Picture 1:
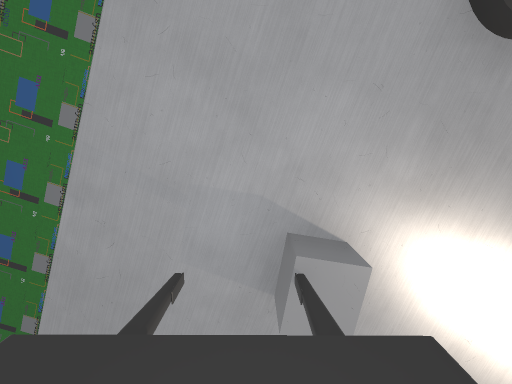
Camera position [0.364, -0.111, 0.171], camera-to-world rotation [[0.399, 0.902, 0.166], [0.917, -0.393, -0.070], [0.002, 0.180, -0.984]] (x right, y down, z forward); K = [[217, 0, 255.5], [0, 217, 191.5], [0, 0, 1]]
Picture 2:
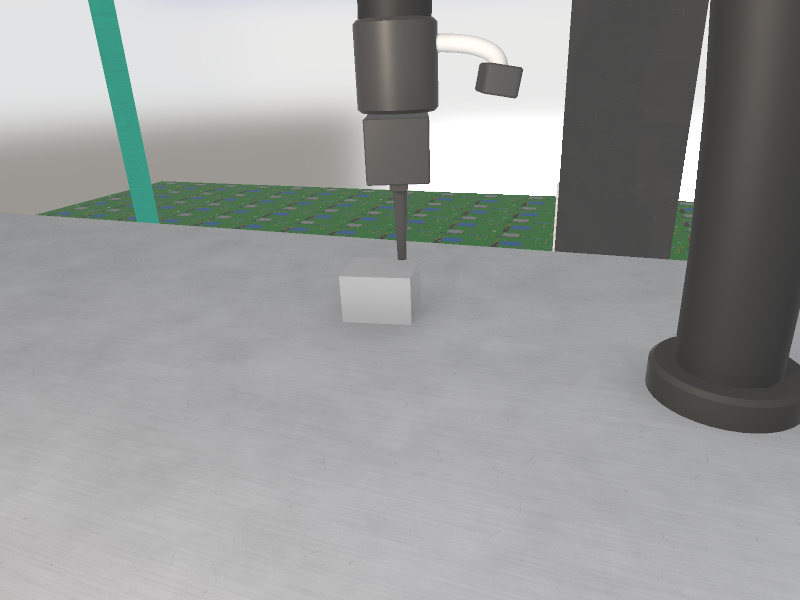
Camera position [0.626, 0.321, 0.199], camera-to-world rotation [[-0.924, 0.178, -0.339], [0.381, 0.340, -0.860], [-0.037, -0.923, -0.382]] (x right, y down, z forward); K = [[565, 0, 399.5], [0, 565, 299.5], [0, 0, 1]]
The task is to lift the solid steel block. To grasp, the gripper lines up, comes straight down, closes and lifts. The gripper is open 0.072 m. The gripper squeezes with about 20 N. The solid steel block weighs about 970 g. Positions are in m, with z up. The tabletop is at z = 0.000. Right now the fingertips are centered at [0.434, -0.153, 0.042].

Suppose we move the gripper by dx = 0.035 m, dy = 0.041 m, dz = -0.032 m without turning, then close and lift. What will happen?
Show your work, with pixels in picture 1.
Open fingertips: [262, 272] and [351, 273]
Their height above the table: 0.010 m
Way in: clear.
The fingers overlap it by 0.031 m from their tips.
Width at the pads: 0.051 m
Once gripped, the pads press on it about 10° from head-on.
Weight: about 970 g
Center of mass: [316, 283], 0.003 m horizontally from the middle of where it's gripped
The pads can hold that.
Answer: It's held firmly, and lifts cleanly.

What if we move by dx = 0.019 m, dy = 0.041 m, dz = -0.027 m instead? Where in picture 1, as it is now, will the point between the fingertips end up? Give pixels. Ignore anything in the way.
[300, 259]
